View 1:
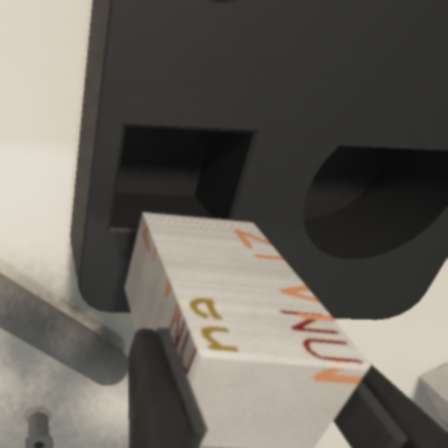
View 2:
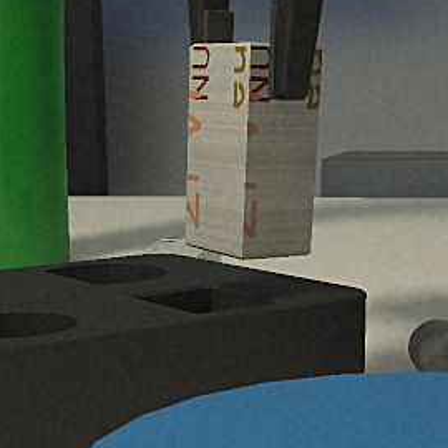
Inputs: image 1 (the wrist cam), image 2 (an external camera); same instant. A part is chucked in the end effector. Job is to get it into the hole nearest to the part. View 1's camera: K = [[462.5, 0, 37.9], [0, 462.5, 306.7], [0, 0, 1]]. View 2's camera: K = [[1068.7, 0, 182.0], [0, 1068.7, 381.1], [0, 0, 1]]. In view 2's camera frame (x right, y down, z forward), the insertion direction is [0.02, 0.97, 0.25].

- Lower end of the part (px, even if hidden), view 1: [185, 255]
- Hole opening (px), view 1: [179, 183]
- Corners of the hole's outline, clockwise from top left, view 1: [126, 127], [255, 133], [225, 232], [111, 228]
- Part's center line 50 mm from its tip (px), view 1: [244, 376]
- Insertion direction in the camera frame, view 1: [-0.02, -0.56, 0.83]
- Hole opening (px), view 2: [204, 298]
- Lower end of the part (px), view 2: [246, 250]
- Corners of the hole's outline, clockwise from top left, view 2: [129, 295], [210, 284], [282, 300], [197, 313]
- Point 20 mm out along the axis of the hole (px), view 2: [203, 229]
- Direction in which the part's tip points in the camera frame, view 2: [-0.03, 0.96, 0.27]
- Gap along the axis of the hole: 12.1 mm
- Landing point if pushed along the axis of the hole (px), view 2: [246, 290]
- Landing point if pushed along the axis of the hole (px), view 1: [173, 237]
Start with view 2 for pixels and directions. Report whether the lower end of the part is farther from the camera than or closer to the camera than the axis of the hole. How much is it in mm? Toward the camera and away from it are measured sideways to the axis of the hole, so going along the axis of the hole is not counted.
Farther, 11.5 mm
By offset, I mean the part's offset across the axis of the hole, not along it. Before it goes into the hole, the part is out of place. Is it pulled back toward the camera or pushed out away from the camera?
Pushed out
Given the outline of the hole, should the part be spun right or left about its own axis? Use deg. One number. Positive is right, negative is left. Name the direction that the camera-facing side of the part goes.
2
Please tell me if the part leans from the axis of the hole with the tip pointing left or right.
Left
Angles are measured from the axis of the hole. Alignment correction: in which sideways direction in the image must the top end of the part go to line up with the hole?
Left
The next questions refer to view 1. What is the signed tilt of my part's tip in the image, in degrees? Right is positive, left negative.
2°
